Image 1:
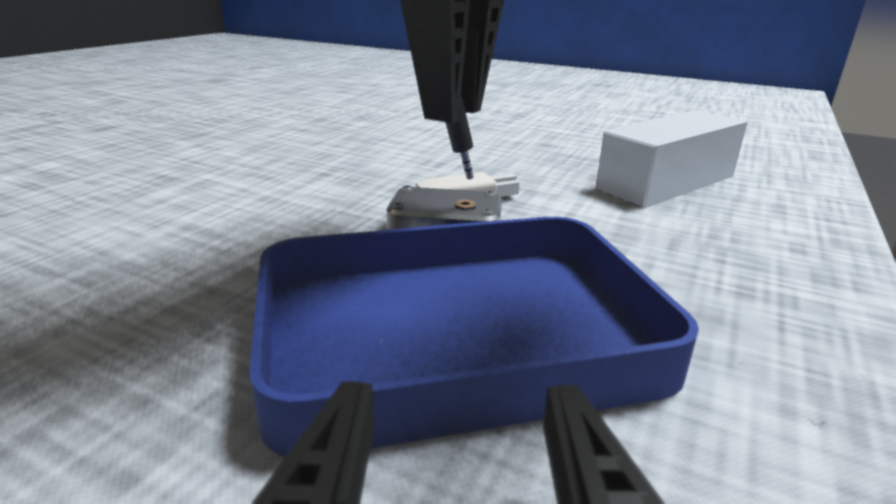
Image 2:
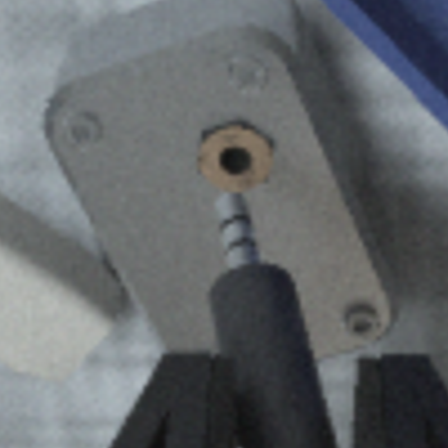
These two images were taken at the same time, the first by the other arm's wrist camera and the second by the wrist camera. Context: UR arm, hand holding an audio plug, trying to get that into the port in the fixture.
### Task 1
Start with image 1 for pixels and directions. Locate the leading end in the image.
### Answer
(470, 178)
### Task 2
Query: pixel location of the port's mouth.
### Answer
(465, 203)
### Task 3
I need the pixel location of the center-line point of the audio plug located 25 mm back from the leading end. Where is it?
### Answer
(456, 122)
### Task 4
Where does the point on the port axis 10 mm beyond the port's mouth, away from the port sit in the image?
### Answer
(466, 181)
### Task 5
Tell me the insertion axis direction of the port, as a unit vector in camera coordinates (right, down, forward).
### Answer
[-0.02, 0.89, 0.46]
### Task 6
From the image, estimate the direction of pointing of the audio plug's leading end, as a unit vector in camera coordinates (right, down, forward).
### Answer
[0.24, 0.83, 0.51]
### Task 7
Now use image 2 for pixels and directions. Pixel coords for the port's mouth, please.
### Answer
(235, 160)
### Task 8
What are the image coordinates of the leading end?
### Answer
(230, 200)
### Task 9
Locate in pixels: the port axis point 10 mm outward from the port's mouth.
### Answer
(232, 206)
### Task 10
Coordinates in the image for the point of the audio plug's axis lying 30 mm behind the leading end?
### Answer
(280, 415)
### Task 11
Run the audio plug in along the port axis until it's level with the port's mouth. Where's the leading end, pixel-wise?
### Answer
(234, 147)
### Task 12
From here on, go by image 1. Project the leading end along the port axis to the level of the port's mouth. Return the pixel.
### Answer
(469, 204)
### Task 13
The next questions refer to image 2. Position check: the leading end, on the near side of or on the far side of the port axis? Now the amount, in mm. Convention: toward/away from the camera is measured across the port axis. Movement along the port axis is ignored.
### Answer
Near side, 1.8 mm
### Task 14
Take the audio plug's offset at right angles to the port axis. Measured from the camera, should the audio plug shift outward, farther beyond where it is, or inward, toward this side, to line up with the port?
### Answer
Outward
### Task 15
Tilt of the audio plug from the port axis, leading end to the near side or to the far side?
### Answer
Near side
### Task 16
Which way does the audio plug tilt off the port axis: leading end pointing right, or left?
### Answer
Left
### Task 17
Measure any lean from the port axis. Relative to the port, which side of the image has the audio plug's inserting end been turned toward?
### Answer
Left
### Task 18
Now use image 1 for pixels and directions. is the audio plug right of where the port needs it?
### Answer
yes
